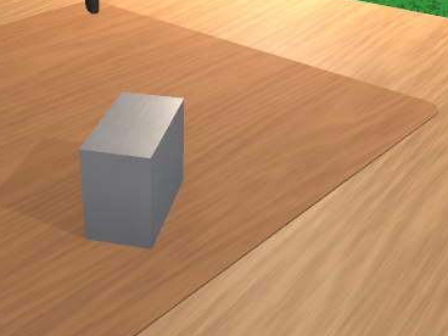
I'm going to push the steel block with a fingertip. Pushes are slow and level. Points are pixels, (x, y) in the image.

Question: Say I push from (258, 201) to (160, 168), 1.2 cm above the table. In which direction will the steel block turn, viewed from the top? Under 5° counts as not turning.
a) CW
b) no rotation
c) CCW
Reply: c
